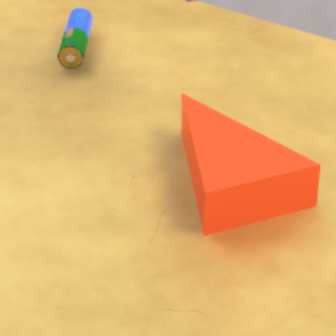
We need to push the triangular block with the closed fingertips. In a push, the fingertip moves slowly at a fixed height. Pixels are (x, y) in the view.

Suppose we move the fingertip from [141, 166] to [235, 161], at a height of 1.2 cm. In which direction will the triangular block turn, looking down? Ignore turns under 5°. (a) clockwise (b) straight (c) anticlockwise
a
